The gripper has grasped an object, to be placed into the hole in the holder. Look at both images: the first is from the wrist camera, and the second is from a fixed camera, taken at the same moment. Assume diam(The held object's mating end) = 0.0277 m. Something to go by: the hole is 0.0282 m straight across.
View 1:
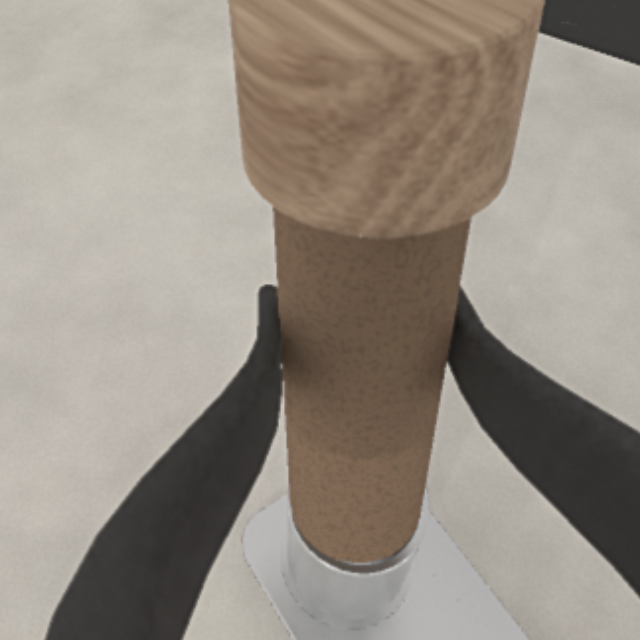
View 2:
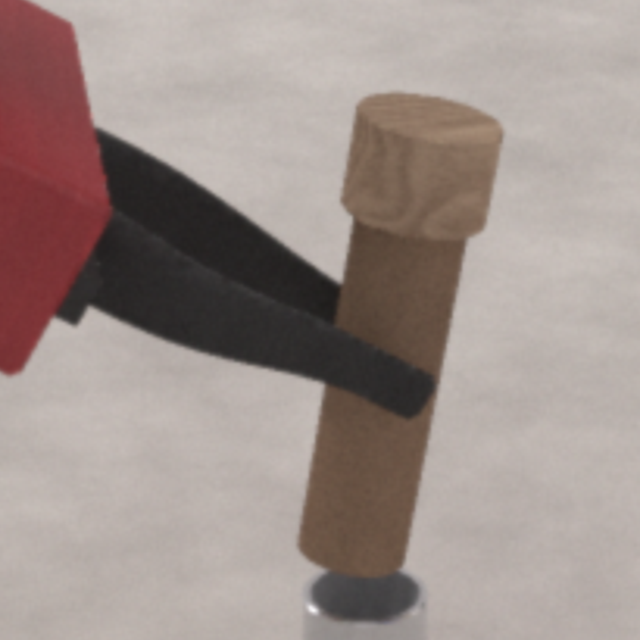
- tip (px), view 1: (355, 496)
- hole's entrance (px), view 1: (358, 498)
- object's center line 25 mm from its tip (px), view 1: (358, 430)
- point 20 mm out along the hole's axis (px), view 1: (365, 464)
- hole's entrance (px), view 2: (365, 592)
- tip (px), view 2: (351, 551)
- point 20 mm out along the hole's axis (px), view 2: (365, 522)
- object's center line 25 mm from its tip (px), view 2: (367, 462)
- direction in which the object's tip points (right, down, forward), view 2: [-0.16, 0.86, 0.48]
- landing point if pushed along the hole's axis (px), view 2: (350, 589)
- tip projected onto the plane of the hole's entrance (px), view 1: (351, 514)

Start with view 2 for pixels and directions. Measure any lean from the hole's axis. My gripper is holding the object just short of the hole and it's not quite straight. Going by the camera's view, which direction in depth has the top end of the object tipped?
Away from the camera

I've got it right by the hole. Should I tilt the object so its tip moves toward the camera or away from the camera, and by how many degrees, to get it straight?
Tip away from the camera, 3°

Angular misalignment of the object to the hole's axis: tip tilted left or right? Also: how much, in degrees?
9° left

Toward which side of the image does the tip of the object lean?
Left

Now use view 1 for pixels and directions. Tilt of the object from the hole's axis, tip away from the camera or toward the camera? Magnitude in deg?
9° toward

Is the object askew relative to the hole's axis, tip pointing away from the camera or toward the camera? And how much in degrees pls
9° toward
